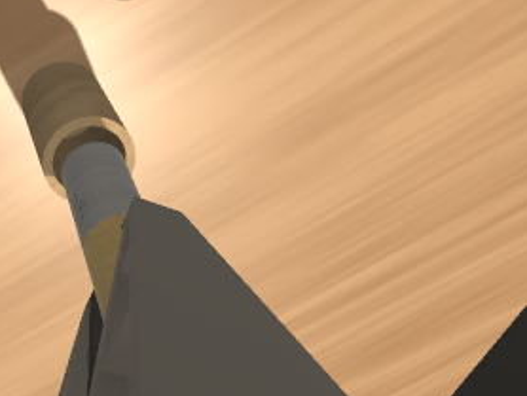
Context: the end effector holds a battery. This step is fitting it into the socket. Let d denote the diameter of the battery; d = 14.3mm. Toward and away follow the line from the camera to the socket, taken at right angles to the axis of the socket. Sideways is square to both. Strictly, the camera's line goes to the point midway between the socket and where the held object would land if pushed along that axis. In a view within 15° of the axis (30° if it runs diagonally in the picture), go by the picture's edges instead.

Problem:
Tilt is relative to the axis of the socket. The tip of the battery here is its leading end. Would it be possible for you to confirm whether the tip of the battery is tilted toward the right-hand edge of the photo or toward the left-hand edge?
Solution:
It is tilted toward the right-hand edge.
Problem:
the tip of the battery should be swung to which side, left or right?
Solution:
left
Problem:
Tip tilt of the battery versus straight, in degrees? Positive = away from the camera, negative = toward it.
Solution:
-3°
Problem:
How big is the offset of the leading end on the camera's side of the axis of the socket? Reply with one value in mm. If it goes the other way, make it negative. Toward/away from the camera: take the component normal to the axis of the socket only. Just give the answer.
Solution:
-0.7
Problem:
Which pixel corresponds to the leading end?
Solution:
[93, 170]
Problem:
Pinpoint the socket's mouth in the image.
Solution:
[89, 161]
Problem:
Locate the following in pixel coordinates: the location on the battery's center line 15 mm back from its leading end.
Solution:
[106, 207]
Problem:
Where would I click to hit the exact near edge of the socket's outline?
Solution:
[75, 130]
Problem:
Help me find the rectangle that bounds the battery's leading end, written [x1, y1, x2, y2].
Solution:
[61, 141, 125, 198]
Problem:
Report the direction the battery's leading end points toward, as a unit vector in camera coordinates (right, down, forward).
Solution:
[-0.20, -0.61, 0.77]
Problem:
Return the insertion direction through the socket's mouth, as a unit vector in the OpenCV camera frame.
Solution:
[-0.22, -0.56, 0.80]
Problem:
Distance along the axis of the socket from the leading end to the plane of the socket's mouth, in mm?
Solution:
3.2 mm
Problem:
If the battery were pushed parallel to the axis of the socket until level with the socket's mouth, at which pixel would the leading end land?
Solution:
[90, 164]
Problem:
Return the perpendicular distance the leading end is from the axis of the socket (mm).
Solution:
0.7
